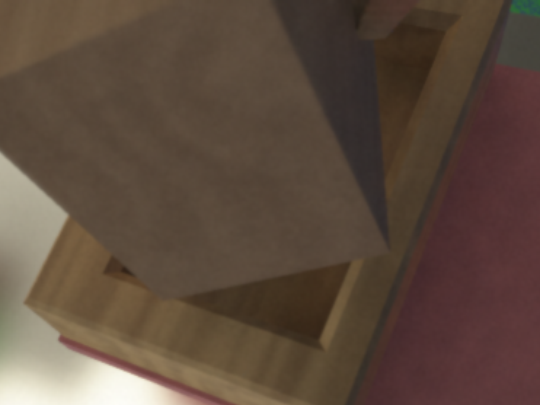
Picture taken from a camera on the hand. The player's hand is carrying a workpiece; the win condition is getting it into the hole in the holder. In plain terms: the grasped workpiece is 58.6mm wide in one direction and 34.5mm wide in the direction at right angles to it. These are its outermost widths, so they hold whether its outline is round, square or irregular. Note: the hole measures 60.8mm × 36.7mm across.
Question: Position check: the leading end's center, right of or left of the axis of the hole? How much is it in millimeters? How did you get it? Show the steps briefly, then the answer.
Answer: Leading end at (270, 122), hole at (282, 144)
Gap along the axis ≈ 8.5 mm
Pushed straight in, it lands at (276, 152)
Its miss has a component of 7.8 px left
Scale that way ≈ 5.9 px/mm
Offset = 7.8 / 5.9 = 1.3 mm
Final answer: Left, 1.3 mm

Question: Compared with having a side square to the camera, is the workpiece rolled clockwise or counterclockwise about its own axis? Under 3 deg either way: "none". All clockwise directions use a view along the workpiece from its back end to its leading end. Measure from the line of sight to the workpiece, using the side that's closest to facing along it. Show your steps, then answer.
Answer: Across its leading end, its midline runs from (176, 152) to (377, 88)
Square to the camera, that would run from (180, 180) to (367, 59)
So it's rolled about 22° clockwise
Final answer: Clockwise

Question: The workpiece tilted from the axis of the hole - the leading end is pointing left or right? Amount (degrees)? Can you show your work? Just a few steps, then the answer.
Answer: Leading end at (270, 122)
20 mm back along its center line: (215, 27)
If it were straight, that would be at (252, 32)
The difference has a component of 36.0 px left
At about 7.43 px/mm, that's 36.0 / 7.43 = 4.8 mm
Its back end leans asin(4.8 / 20) = 14° that way, so its leading end points right
Final answer: Right, 14 deg

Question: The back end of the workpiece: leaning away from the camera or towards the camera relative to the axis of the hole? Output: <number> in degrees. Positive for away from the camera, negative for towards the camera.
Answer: 10

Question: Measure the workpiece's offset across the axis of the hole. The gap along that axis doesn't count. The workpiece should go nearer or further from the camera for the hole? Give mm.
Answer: Further, 1.2 mm.

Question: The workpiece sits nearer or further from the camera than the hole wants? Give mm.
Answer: Nearer, 1.2 mm.

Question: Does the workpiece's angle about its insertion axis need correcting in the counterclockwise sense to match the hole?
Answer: No.
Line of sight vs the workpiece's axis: 48 deg
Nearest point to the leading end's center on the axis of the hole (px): (277, 114)
